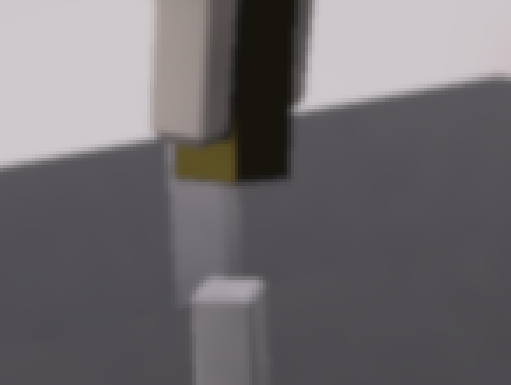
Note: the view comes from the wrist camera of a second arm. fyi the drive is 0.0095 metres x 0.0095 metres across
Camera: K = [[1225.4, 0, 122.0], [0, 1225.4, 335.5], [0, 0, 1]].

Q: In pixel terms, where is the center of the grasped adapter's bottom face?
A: x=230, y=174
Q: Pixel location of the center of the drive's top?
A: x=228, y=287
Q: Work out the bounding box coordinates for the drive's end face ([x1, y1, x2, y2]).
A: [196, 278, 259, 297]
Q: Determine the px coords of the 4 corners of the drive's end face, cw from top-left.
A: x=209, y=278, x=259, y=280, x=248, y=297, x=196, y=295
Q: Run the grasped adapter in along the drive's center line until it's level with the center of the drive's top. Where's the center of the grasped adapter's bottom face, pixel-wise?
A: x=234, y=285
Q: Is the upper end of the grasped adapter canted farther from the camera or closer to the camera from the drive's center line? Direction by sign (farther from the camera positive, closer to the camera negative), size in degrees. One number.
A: +4
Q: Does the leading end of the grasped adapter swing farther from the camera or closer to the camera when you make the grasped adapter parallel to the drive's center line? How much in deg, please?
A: Farther, 4°
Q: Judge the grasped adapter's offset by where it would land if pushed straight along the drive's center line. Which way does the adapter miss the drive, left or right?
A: right
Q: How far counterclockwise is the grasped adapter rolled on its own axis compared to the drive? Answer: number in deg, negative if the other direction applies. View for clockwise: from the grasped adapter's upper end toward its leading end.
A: -13
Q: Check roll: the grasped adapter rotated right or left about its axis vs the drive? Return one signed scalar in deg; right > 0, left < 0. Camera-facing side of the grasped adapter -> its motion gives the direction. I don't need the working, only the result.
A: -13
